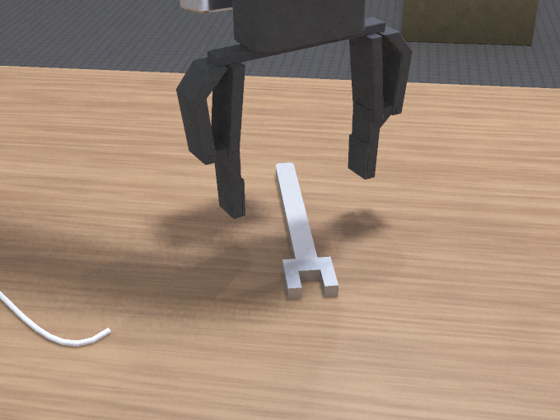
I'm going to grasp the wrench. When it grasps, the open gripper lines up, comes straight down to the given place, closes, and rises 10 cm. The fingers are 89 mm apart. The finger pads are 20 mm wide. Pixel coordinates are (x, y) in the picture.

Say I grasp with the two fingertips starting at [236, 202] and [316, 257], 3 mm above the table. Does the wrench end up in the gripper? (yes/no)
no
